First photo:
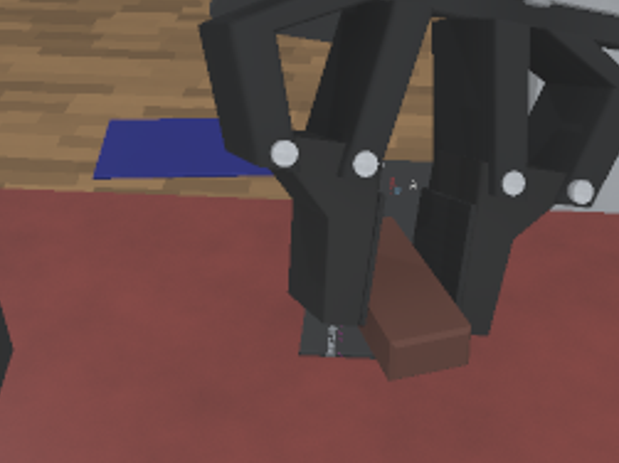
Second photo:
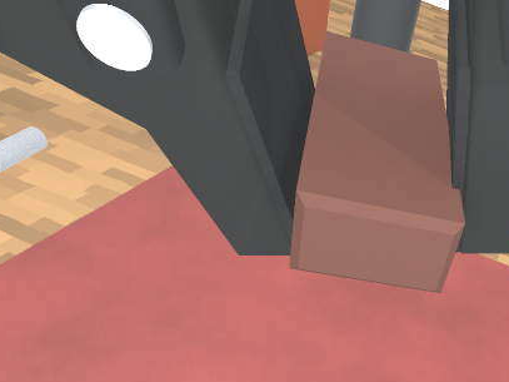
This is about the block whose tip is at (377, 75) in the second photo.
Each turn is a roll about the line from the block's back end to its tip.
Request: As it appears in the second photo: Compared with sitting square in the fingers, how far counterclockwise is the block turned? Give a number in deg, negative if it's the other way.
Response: -15
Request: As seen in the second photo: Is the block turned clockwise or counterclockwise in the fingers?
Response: Clockwise
